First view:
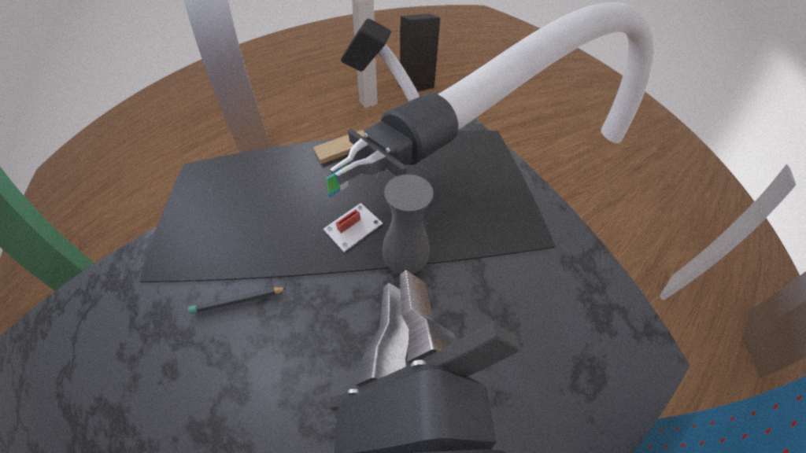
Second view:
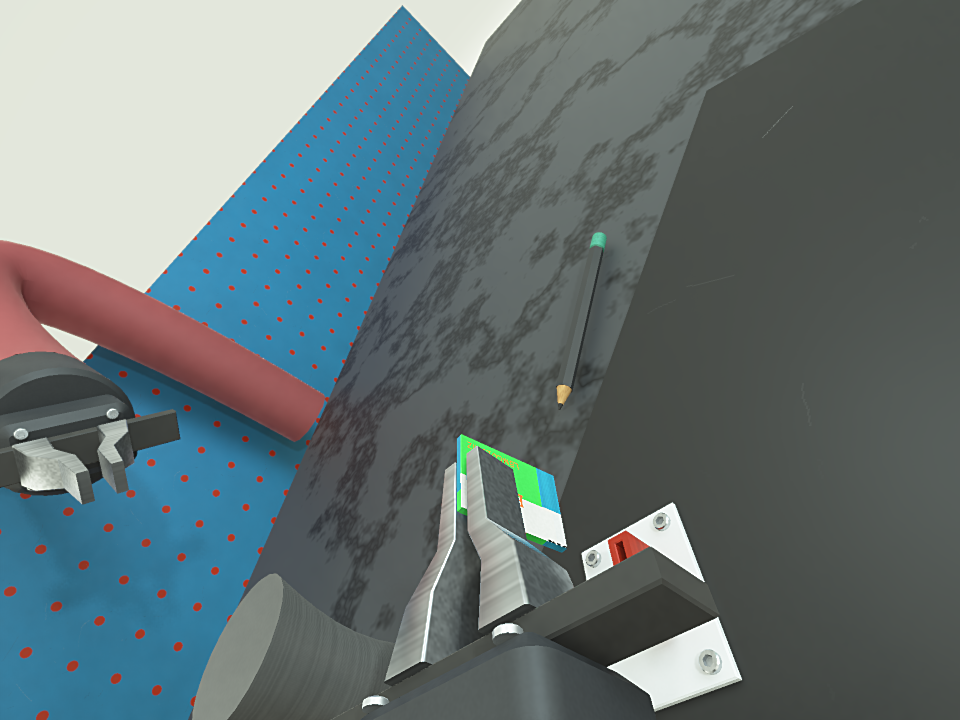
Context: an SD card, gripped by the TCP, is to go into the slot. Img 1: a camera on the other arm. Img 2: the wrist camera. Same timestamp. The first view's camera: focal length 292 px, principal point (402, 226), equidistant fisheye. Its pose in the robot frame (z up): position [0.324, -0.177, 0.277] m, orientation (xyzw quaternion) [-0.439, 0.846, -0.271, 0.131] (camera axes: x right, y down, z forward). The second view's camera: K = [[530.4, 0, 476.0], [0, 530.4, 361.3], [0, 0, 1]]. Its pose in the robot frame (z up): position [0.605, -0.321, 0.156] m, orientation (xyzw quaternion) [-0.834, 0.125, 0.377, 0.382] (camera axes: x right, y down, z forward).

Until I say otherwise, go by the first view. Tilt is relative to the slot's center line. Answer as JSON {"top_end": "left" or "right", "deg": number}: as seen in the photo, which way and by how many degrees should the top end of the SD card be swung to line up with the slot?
{"top_end": "left", "deg": 5}
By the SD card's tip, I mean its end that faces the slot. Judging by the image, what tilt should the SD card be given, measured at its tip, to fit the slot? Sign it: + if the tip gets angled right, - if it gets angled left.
5°
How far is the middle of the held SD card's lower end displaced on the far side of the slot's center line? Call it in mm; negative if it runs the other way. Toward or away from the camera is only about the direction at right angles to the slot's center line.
+5.6
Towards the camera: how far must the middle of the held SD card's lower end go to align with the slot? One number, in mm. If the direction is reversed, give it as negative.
+5.6
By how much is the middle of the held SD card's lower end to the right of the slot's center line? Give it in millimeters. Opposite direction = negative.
-3.0
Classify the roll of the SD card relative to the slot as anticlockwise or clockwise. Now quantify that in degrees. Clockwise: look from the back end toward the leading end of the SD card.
1° anticlockwise
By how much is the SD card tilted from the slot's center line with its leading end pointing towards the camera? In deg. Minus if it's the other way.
-9
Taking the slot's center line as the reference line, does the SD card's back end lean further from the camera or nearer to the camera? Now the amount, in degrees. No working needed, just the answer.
9° nearer
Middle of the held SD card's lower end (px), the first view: (338, 191)
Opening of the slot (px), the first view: (347, 217)
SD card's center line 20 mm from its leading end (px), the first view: (337, 179)
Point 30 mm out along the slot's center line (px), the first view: (343, 200)
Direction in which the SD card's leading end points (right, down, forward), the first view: [-0.14, 0.47, 0.87]
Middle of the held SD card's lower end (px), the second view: (557, 512)
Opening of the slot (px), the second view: (627, 576)
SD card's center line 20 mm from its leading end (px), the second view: (497, 486)
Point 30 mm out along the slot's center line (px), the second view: (563, 537)
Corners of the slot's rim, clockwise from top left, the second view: (614, 543), (621, 540), (641, 613), (633, 617)
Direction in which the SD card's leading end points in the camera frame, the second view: [0.83, 0.43, 0.35]
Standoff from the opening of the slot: 39.7 mm
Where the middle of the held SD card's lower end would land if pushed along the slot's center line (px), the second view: (643, 567)
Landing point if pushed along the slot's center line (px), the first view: (344, 214)
